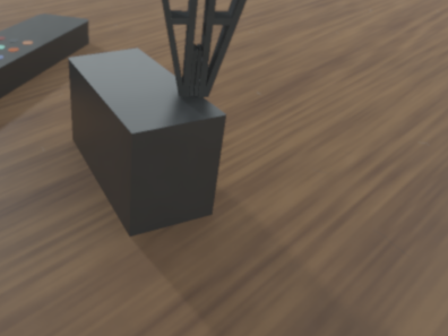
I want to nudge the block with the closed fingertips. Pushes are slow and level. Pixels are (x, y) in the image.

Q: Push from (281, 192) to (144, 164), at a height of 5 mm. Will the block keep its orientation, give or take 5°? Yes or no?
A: No
